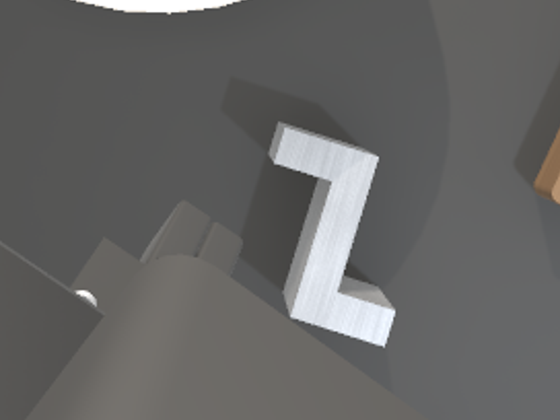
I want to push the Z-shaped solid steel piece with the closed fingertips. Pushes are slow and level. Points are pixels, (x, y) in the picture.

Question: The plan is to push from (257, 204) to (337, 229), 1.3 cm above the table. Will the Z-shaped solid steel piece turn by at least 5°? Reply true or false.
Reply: false

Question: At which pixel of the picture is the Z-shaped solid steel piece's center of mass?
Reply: (328, 228)

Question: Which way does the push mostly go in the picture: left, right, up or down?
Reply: right
